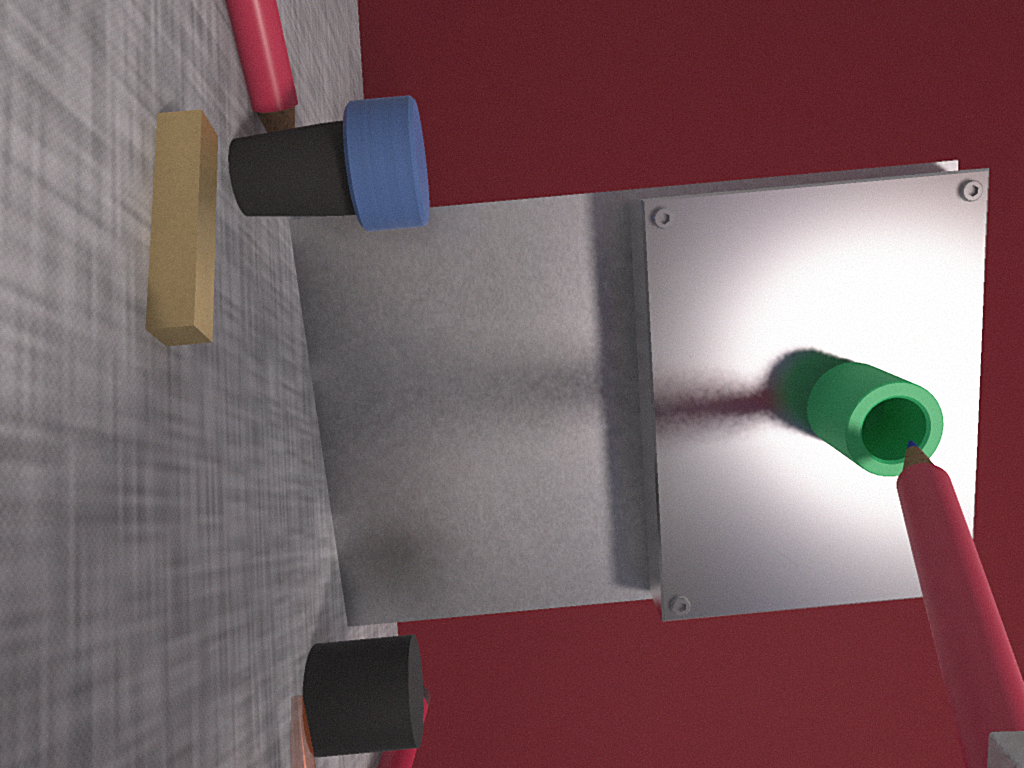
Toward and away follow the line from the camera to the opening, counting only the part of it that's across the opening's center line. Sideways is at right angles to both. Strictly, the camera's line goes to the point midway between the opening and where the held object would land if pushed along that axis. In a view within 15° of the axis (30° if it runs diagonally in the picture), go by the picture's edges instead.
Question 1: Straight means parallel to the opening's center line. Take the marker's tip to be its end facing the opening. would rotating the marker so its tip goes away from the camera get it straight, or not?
no
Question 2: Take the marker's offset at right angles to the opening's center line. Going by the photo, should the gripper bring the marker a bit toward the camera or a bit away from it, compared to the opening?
A bit toward the camera, 5 mm.
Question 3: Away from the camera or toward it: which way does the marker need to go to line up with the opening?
toward
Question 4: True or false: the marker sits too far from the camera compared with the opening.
True
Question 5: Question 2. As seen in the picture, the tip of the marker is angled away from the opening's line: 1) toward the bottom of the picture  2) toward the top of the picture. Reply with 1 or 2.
2
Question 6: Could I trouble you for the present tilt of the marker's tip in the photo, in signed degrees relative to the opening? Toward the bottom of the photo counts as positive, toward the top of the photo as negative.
-21°
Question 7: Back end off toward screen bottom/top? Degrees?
Toward screen bottom, 21°
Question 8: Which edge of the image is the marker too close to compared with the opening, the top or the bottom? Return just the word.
bottom
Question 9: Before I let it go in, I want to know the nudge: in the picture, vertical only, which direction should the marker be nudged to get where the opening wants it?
Up
